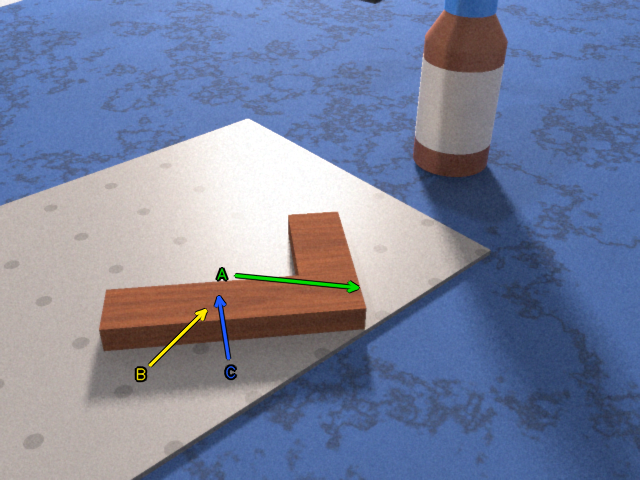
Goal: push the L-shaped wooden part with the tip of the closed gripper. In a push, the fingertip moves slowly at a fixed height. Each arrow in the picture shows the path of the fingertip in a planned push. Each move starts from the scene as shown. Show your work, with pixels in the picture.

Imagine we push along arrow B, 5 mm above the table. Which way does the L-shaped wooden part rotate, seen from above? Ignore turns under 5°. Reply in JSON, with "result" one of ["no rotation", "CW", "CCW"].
Center of mass: (263, 289)
Path: (150, 365) to (205, 310)
Looking along the push, its line passes 15 mm left of the center of mass.
Pushing on the left turns it clockwise.
Answer: {"result": "CW"}

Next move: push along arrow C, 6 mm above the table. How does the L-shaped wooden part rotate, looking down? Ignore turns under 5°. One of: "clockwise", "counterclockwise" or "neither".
Center of mass: (263, 289)
Path: (228, 358) to (219, 297)
Looking along the push, its line passes 20 mm left of the center of mass.
Pushing on the left turns it clockwise.
Answer: clockwise
